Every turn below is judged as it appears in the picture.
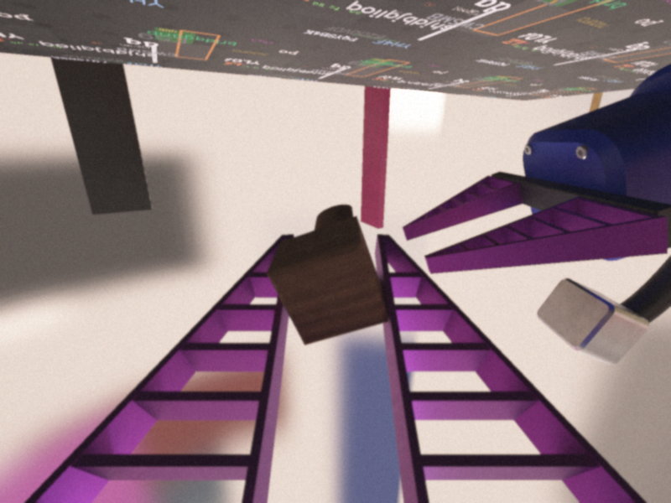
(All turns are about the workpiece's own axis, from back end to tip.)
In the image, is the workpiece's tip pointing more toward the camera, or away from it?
away

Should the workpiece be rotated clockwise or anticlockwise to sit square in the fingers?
clockwise

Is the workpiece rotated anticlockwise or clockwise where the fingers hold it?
anticlockwise
